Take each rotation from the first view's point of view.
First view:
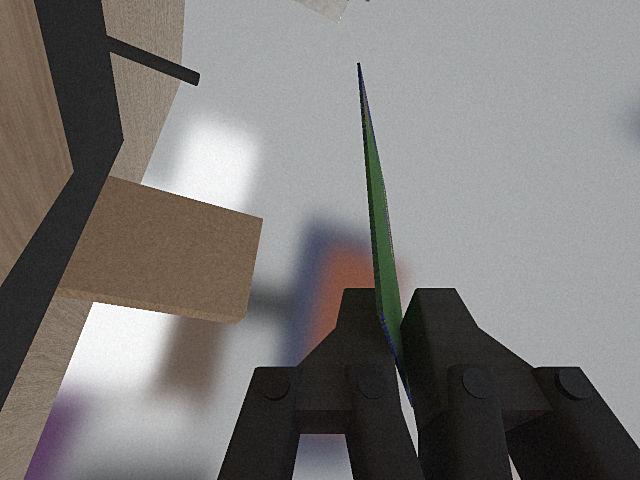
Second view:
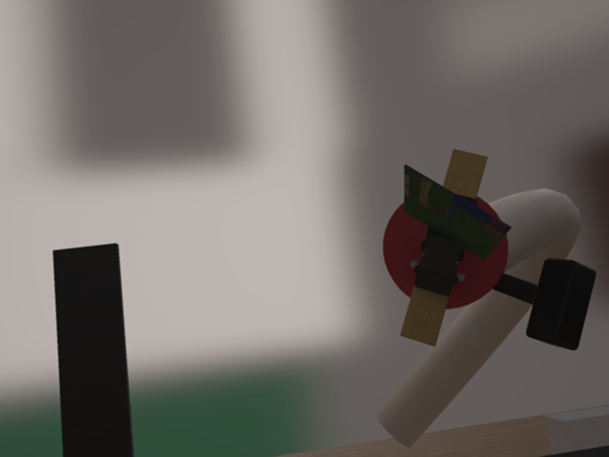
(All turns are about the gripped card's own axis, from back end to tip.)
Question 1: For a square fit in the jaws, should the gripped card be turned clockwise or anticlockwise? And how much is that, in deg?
clockwise, 17 deg
